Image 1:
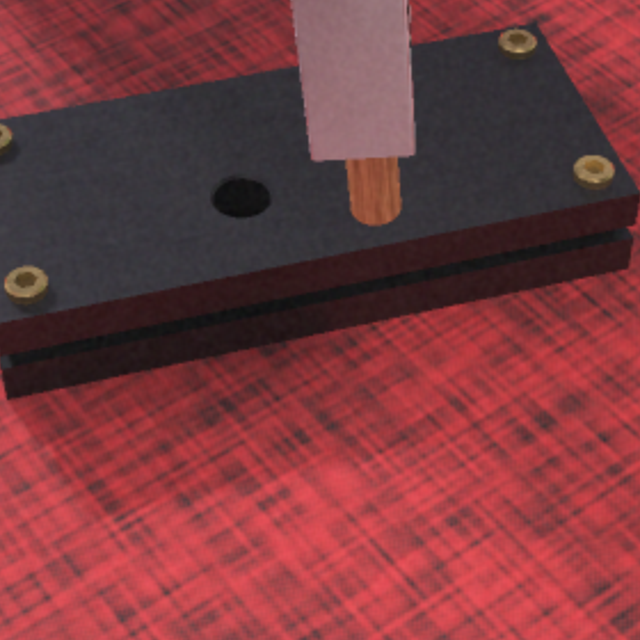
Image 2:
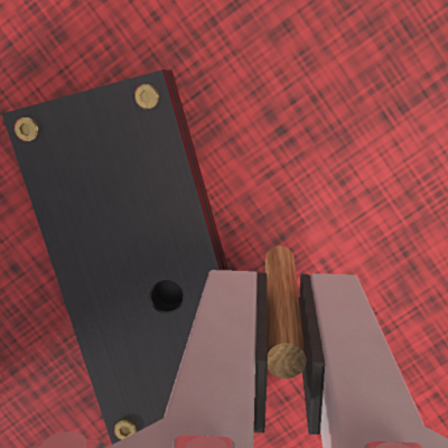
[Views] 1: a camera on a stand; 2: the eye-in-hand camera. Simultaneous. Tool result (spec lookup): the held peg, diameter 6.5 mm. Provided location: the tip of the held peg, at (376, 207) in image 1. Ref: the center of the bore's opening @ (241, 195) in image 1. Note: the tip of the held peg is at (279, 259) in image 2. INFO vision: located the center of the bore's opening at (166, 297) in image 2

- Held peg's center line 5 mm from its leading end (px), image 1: (373, 179)
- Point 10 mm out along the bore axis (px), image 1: (240, 146)
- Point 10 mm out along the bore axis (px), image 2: (160, 309)
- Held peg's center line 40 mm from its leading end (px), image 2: (285, 342)
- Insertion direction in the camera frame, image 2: [0.03, -0.20, 0.98]
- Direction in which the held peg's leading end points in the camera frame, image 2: [0.00, -0.29, 0.96]
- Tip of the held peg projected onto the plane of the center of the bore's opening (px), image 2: (280, 232)
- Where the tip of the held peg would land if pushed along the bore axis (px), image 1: (371, 346)

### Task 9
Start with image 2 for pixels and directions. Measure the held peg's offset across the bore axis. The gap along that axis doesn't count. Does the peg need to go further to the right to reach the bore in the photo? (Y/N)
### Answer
N

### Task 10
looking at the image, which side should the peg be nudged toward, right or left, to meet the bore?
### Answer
left

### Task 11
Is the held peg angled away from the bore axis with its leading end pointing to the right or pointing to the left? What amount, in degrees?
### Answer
Left, 3 degrees

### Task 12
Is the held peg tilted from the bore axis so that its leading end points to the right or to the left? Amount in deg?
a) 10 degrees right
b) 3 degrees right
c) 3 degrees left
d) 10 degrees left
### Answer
c

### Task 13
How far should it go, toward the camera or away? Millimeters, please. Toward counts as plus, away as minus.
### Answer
-26.6 mm

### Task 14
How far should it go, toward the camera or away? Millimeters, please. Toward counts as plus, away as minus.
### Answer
-26.6 mm

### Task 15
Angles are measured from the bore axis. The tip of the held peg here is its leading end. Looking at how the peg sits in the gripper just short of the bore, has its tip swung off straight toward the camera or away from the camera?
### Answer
Its tip has swung 4° toward the camera.

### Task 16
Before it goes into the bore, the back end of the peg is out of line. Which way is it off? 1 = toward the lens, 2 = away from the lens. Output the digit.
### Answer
2
